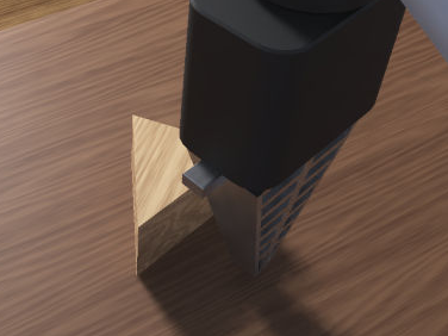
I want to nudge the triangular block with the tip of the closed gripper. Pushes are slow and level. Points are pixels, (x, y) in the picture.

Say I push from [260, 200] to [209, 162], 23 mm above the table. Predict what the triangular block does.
It slides, and turns counterclockwise by about 30° (seen from above).
